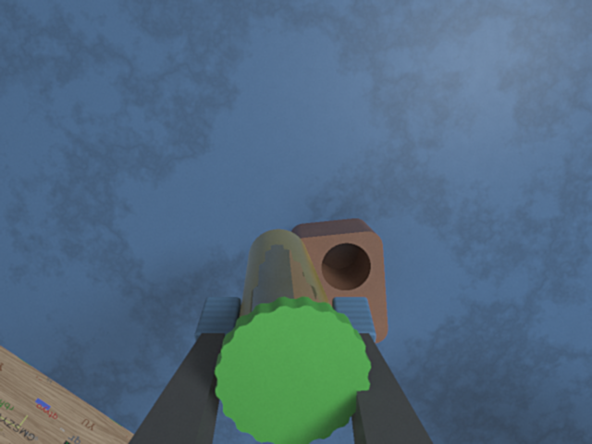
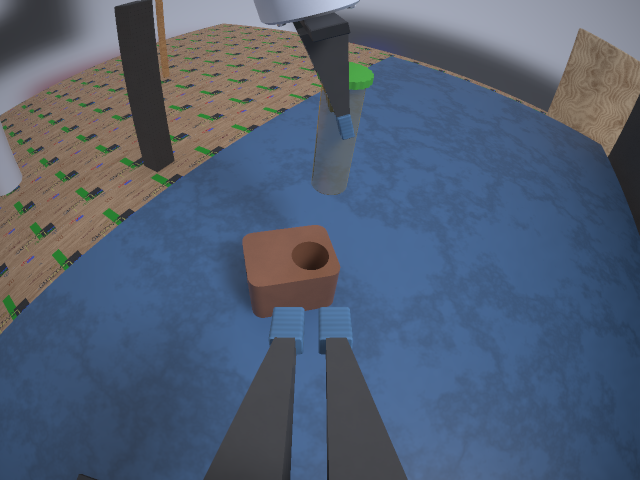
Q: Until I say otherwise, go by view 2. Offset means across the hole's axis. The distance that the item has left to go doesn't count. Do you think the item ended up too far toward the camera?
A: No
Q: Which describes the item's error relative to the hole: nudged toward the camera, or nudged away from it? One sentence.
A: It's nudged away from the camera.
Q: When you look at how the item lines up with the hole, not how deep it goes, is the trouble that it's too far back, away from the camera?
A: Yes
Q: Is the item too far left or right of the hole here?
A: right
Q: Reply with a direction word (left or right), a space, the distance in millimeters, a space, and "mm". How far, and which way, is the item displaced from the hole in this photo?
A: right 8.1 mm
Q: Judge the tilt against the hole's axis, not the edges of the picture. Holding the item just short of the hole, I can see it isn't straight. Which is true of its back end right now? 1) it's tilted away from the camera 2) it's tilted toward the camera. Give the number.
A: 2
